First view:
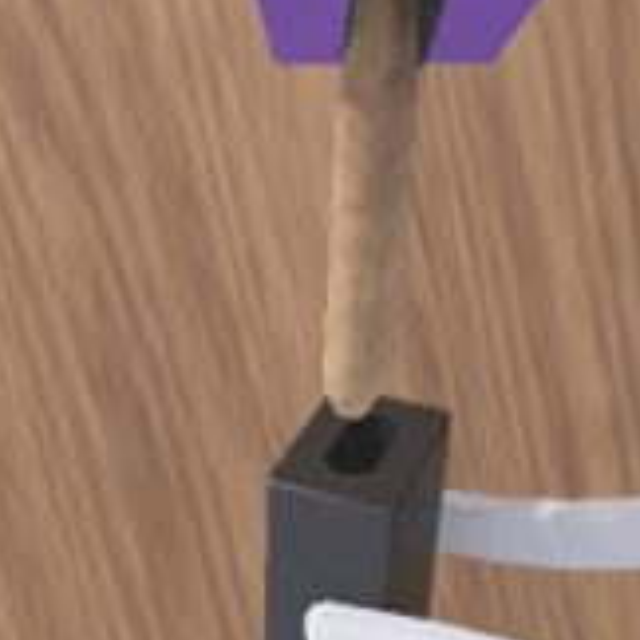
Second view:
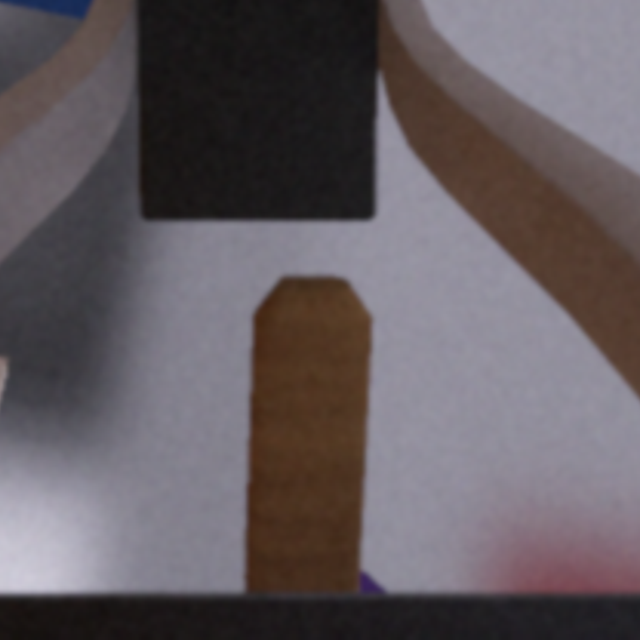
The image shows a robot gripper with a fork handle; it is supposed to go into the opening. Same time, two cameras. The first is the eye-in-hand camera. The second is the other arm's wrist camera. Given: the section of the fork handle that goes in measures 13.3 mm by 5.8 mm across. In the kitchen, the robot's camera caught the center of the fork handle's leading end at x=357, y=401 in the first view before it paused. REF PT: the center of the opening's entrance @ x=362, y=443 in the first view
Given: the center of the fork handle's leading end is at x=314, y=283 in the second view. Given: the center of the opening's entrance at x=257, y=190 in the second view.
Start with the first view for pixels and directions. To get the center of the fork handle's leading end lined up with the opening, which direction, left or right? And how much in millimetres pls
1 mm right
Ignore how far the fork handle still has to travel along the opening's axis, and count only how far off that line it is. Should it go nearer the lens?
No
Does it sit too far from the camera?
No.
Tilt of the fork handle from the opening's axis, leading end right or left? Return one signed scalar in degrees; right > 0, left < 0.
0
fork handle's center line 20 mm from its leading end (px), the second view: x=307, y=450
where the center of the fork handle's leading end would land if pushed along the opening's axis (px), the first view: x=353, y=471
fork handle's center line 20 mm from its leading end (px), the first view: x=368, y=243
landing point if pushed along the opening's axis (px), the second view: x=315, y=194
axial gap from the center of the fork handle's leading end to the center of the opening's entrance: 10 mm
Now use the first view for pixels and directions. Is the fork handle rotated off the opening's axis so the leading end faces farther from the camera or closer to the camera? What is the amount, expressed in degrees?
2° closer
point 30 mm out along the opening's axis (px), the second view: x=257, y=443
